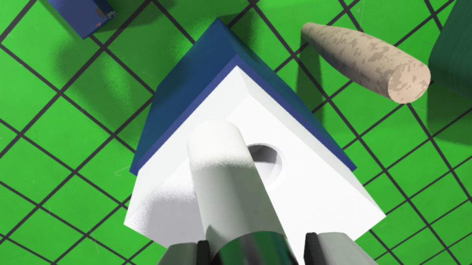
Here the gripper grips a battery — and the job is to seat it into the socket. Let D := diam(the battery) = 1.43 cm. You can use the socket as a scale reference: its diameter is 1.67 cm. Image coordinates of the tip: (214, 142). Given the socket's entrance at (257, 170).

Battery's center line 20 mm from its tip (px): (232, 199)
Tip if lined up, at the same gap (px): (265, 194)
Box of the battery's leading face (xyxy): [186, 118, 241, 163]
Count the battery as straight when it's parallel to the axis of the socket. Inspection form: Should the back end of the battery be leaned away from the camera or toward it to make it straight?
The back end should be leaned 11° toward the camera.
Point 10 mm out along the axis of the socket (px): (263, 188)
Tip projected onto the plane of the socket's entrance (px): (212, 121)
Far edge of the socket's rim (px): (261, 190)
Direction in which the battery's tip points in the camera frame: [-0.24, -0.59, 0.77]
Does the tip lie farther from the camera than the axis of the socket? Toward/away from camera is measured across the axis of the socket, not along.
No
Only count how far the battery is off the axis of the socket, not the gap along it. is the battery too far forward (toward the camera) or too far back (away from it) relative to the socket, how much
too far forward, 19.9 mm
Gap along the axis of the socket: 1.28 cm
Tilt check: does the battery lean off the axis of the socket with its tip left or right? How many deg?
6 degrees left
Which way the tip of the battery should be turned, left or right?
It should be turned to the right.
